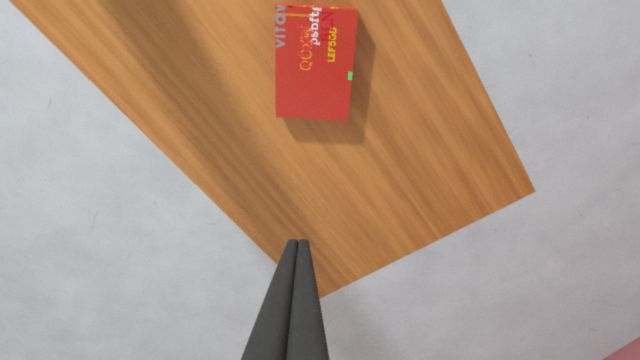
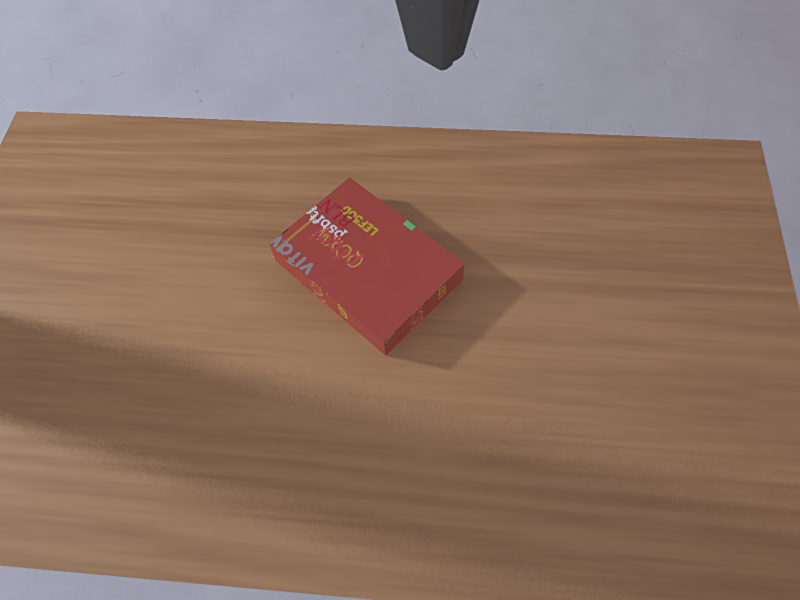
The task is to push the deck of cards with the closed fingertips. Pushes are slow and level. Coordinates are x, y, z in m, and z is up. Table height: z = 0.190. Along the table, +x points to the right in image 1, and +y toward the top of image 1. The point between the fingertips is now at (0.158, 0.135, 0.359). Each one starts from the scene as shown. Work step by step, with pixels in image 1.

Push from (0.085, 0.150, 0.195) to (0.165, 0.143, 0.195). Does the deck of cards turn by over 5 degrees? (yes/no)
Center of mass: (314, 65)
Path: (221, 102) to (318, 111)
Looking along the push, its line passes 0.038 m right of the center of mass.
Pushing on the right turns it counterclockwise.
Answer: yes

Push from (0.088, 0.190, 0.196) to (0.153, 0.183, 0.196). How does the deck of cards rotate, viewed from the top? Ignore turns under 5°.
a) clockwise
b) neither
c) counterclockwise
Center of mass: (314, 65)
Path: (217, 52) to (302, 62)
Looking along the push, its line passes 0.001 m left of the center of mass.
That leaves almost no lever to turn it.
Answer: b

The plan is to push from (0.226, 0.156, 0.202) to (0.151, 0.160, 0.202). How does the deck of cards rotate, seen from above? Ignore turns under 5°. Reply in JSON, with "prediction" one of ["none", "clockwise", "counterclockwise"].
Center of mass: (314, 65)
Path: (395, 98) to (301, 93)
Looking along the push, its line passes 0.022 m left of the center of mass.
Pushing on the left turns it clockwise.
Answer: {"prediction": "clockwise"}

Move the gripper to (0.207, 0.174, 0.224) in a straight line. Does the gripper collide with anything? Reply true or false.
Path of the gripper's tip: (298, 248) to (377, 82)
Height above the table: 0.169 m to 0.034 m
Nothing is in the way.
Answer: false
